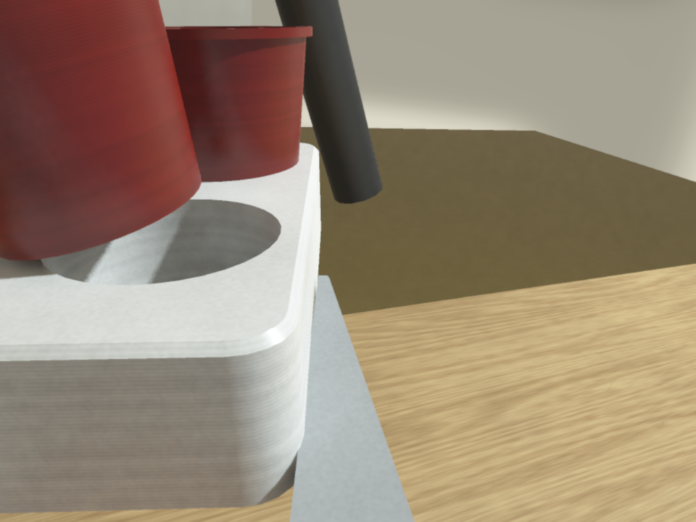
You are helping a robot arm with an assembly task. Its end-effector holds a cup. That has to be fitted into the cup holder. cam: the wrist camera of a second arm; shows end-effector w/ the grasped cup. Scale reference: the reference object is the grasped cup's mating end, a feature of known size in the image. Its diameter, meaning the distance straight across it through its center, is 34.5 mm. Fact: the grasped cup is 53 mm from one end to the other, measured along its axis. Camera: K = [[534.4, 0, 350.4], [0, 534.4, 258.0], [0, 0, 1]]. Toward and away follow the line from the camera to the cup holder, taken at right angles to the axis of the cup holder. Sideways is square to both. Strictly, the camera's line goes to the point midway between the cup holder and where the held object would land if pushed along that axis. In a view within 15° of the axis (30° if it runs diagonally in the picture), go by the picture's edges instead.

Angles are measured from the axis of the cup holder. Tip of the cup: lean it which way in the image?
Left
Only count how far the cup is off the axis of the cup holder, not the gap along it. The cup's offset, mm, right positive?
-9.6 mm
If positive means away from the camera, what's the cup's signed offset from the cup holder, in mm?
+5.4 mm
